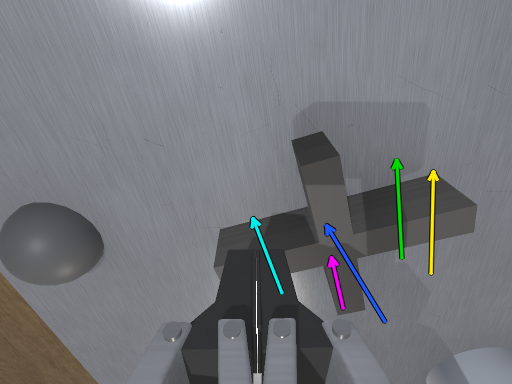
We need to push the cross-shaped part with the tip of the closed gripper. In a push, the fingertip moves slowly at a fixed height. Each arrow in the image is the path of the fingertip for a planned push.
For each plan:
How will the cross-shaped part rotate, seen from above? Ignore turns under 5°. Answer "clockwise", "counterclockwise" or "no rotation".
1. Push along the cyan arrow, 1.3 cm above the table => clockwise
